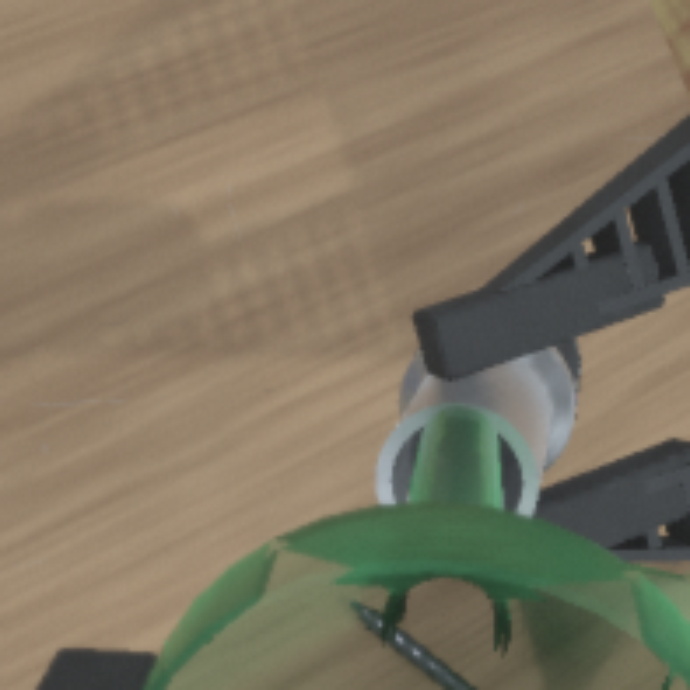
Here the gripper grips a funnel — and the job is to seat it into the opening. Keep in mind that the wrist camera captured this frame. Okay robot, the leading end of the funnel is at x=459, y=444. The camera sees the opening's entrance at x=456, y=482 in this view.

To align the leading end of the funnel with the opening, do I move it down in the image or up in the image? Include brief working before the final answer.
Leading end at x=459, y=444, opening at x=456, y=482
Gap along the axis ≈ 0.7 mm
Pushed straight in, it lands at x=460, y=442
Its miss has a component of 39.9 px up in the image
Scale that way ≈ 8.48 px/mm
Offset = 39.9 / 8.48 = 4.7 mm
So: Down

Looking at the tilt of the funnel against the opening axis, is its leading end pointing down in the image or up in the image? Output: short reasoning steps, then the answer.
Leading end at x=459, y=444
50 mm back along its center line: x=446, y=631
If it were straight, that would be at x=401, y=579
The difference has a component of 51.7 px down in the image
At about 11.15 px/mm, that's 51.7 / 11.15 = 4.6 mm
Its rear end leans asin(4.6 / 50) = 5° that way, so its leading end points up in the image
So: Up

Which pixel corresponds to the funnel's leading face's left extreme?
x=420, y=444

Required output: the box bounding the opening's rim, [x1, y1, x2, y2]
[391, 418, 522, 545]

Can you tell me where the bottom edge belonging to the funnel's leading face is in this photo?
x=459, y=480

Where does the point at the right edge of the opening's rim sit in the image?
x=522, y=483

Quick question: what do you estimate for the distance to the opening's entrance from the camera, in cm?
18.8 cm

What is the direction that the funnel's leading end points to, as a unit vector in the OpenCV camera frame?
[-0.01, -0.19, 0.98]

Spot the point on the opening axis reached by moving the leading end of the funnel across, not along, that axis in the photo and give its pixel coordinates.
x=456, y=484
